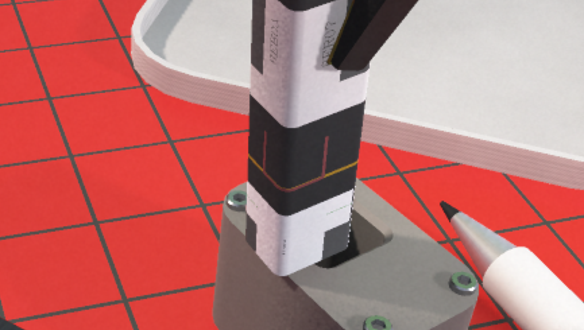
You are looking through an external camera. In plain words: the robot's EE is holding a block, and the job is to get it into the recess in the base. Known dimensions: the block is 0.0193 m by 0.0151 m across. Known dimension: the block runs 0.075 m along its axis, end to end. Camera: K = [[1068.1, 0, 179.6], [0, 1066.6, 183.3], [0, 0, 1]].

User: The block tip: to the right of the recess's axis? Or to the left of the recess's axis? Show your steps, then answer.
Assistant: Leading end at (296, 243), recess at (335, 230)
Gap along the axis ≈ 2.0 mm
Pushed straight in, it lands at (295, 250)
Its miss has a component of 36.0 px to the left
Scale that way ≈ 4.48 px/mm
Offset = 36.0 / 4.48 = 8.0 mm
So: Left

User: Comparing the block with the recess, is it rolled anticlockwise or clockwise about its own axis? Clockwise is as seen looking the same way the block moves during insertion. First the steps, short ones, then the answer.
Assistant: Across its leading end, its midline runs from (262, 258) to (329, 229)
Matched to the recess, that would run from (264, 260) to (327, 227)
So it's rolled about 5° clockwise
So: Clockwise

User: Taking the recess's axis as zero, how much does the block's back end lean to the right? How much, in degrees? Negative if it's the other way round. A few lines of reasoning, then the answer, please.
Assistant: Leading end at (296, 243)
50 mm back along its center line: (310, 59)
If it were straight, that would be at (327, 50)
The difference has a component of 15.0 px to the left
At about 5.27 px/mm, that's 15.0 / 5.27 = 2.8 mm
Its back end leans asin(2.8 / 50) = 3° that way, so its leading end points to the right
So: -3

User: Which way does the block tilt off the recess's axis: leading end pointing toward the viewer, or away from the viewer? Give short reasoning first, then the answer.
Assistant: Leading end at (296, 243)
50 mm back along its center line: (310, 59)
If it were straight, that would be at (327, 50)
The difference has a component of 10.2 px toward the viewer
At about 2.75 px/mm, that's 10.2 / 2.75 = 3.7 mm
Its back end leans asin(3.7 / 50) = 4° that way, so its leading end points away from the viewer
So: Away

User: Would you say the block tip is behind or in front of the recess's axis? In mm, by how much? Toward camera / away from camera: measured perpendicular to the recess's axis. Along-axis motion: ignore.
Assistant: In front, 9.0 mm

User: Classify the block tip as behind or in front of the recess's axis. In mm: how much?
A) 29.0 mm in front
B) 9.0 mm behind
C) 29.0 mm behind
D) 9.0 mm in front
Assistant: D
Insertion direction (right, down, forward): [-0.05, 0.78, 0.63]
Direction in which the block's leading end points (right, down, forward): [0.02, 0.74, 0.67]
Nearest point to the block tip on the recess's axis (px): (336, 224)
